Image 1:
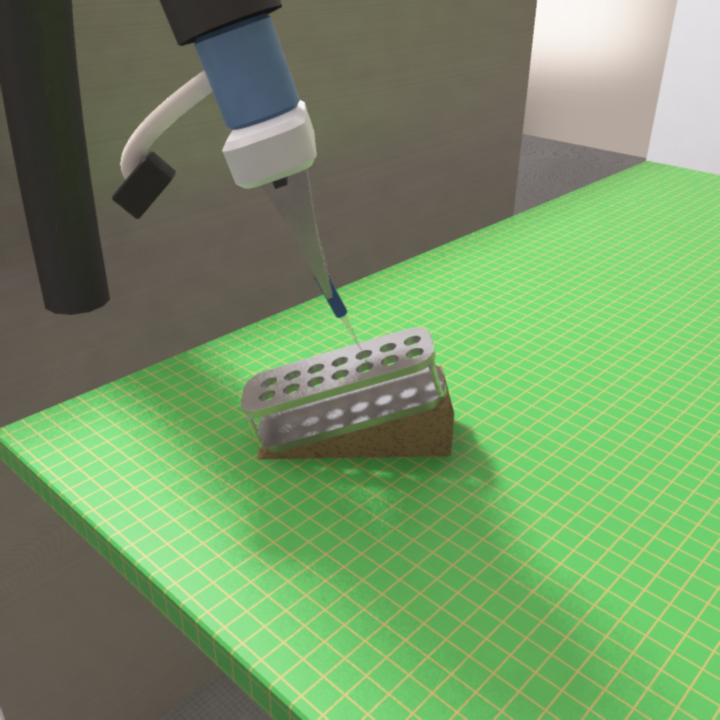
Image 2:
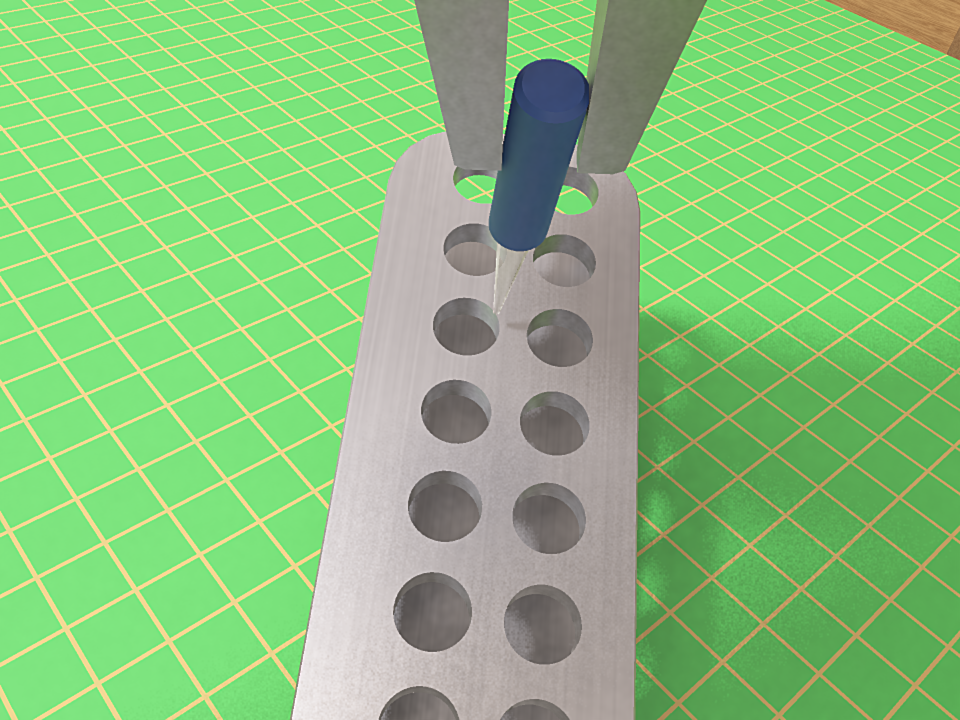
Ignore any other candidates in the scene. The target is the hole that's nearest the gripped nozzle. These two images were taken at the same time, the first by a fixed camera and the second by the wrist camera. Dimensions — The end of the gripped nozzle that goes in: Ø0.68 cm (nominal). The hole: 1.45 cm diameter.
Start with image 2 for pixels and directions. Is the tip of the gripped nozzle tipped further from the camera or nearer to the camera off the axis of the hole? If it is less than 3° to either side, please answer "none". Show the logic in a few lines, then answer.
If it were straight, the gripped nozzle would be seen about 32° from end-on
It's seen about 24° from end-on
Its rear end leans 32 - 24 = 8° nearer to the camera, so its tip points further from the camera
=> Further
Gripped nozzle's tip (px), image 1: (362, 351)
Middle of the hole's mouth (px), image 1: (363, 354)
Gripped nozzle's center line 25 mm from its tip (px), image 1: (348, 326)
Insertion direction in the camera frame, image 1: [0.30, 0.82, 0.49]
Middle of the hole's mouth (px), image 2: (466, 326)
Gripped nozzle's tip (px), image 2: (496, 311)
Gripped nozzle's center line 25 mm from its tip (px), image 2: (510, 257)
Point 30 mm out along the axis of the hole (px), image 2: (476, 244)
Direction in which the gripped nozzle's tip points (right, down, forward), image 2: [-0.08, 0.35, 0.93]
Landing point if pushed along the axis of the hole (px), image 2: (493, 327)
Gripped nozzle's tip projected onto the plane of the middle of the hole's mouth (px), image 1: (364, 358)
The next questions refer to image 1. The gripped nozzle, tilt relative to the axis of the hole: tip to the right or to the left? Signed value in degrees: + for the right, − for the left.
8
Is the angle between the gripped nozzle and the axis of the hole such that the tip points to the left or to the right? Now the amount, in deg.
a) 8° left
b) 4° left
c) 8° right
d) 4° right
c
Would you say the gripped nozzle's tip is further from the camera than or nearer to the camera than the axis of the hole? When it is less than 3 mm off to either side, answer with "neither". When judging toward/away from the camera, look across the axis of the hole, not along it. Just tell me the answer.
Nearer
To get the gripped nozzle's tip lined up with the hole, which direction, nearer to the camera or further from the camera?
Further
